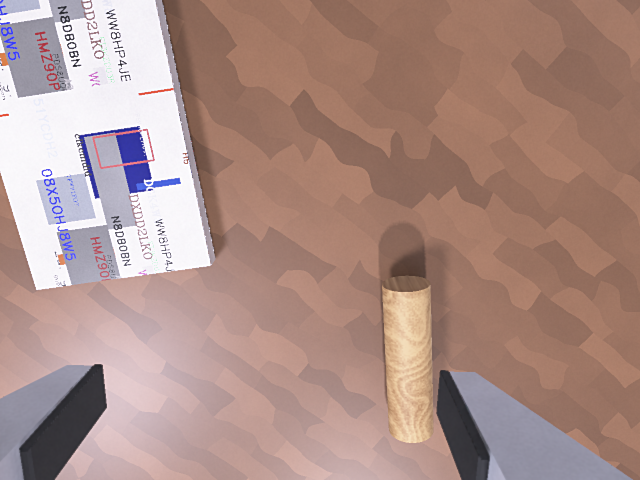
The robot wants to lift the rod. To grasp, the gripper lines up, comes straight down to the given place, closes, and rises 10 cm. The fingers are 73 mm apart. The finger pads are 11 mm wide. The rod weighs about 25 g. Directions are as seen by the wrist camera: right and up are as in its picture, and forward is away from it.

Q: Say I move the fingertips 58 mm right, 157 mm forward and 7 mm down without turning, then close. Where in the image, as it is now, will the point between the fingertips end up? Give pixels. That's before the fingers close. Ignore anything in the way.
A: [408, 314]

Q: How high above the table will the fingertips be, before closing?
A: 10 mm

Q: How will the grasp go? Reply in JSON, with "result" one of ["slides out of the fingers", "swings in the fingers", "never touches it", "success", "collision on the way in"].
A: {"result": "success"}
